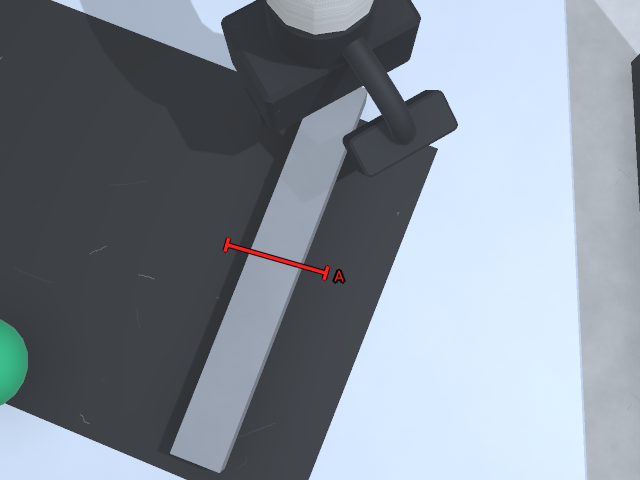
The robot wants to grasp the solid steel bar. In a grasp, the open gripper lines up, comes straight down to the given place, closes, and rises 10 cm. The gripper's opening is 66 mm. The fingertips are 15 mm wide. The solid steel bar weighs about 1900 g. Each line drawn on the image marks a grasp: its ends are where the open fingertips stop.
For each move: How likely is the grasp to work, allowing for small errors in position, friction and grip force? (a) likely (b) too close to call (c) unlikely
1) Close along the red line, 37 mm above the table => c
